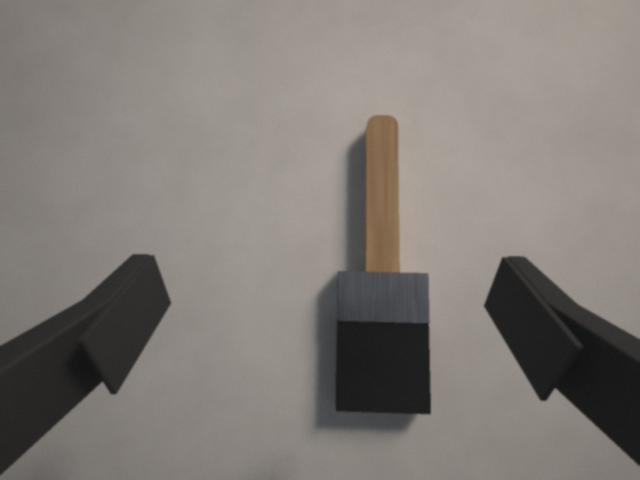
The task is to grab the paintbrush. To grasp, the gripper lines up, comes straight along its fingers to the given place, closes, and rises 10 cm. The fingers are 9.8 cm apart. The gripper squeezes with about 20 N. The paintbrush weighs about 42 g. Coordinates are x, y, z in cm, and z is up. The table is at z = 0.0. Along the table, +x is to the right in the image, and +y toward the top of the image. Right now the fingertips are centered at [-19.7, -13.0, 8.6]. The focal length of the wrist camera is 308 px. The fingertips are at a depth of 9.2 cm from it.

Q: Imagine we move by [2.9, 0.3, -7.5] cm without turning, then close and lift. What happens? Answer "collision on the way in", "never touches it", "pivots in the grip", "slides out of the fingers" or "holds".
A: holds
